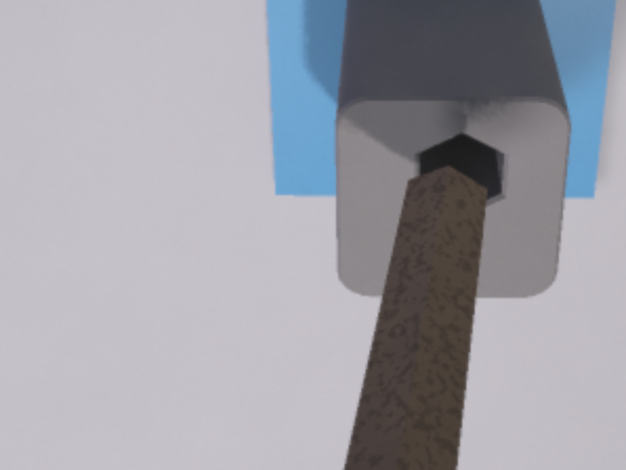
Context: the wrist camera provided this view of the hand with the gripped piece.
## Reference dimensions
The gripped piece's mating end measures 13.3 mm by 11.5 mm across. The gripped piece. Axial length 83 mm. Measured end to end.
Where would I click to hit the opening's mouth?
(461, 175)
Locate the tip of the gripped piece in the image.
(446, 203)
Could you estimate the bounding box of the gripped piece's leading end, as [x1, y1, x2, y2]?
[406, 167, 487, 237]
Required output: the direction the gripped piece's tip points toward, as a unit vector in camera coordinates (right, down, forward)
[0.14, -0.42, 0.89]
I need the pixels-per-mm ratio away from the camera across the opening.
5.2
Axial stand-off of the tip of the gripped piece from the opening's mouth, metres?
0.0127 m
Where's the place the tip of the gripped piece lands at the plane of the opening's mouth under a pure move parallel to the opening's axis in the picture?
(443, 151)
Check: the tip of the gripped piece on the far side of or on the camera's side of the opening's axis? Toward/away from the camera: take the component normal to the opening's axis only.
camera's side
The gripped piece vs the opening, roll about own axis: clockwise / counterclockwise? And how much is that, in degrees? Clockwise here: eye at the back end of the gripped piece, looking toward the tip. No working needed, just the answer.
1 degree clockwise
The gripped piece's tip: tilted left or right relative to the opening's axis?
right
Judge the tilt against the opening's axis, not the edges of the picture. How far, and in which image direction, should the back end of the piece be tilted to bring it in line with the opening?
8° to the right
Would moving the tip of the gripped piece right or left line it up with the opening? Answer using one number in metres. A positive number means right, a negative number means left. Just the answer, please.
+0.0025
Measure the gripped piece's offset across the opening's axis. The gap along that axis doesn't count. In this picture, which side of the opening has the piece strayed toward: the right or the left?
It has strayed toward the left.
